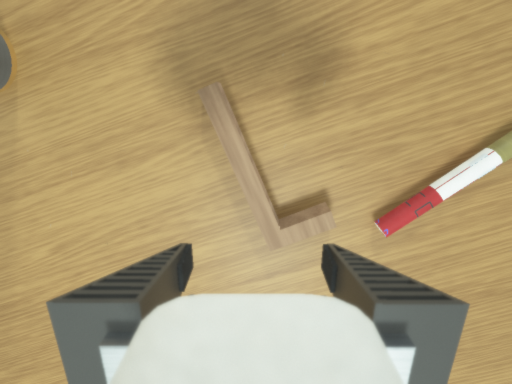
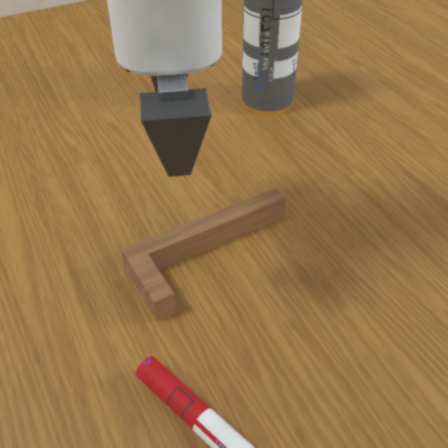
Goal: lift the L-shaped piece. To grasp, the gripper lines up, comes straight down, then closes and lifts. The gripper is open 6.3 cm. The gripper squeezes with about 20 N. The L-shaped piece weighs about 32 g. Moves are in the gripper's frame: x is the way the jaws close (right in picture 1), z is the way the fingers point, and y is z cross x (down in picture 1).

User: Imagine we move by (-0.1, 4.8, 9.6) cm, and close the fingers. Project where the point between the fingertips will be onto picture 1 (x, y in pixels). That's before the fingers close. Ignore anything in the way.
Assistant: (255, 246)

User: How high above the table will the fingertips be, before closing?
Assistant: 0.8 cm

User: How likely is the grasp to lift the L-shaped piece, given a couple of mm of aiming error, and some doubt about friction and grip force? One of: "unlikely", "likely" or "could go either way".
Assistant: unlikely
